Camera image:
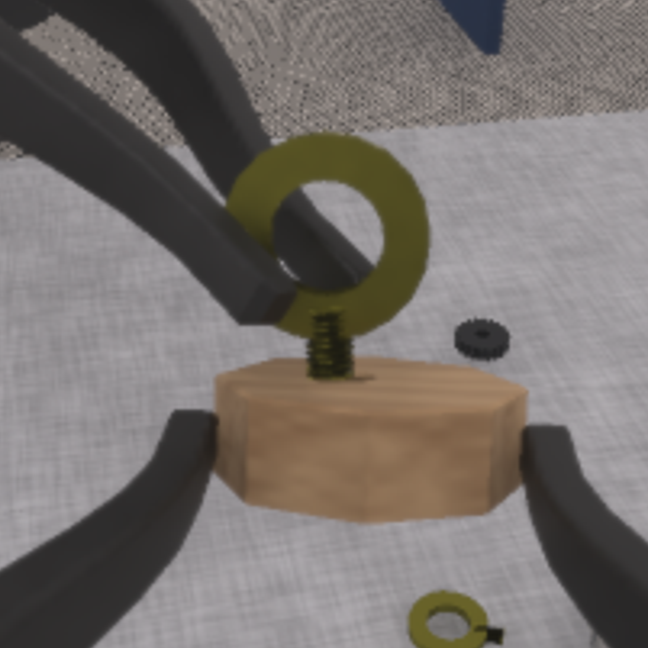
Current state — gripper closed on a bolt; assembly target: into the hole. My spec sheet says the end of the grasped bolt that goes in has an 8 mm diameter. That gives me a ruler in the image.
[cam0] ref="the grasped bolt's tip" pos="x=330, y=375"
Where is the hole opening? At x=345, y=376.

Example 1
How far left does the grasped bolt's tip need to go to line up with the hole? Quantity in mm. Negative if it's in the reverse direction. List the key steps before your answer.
Tip at x=330, y=375, hole at x=345, y=376
Gap along the axis ≈ 0.5 mm
Pushed straight in, it lands at x=330, y=379
Its miss has a component of 15.0 px left
Scale that way ≈ 6.26 px/mm
Offset = 15.0 / 6.26 = 2.4 mm
So: -2.4
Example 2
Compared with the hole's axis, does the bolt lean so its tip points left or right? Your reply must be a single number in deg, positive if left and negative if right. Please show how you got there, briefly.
Tip at x=330, y=375
30 mm back along its center line: x=325, y=186
If it were straight, that would be at x=338, y=185
The difference has a component of 12.5 px left
At about 6.48 px/mm, that's 12.5 / 6.48 = 1.9 mm
Its rear end leans asin(1.9 / 30) = 4° that way, so its tip points right
So: -4
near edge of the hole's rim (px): x=345, y=380
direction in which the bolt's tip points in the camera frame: [0.02, 0.98, 0.20]
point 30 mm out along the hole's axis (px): x=353, y=189
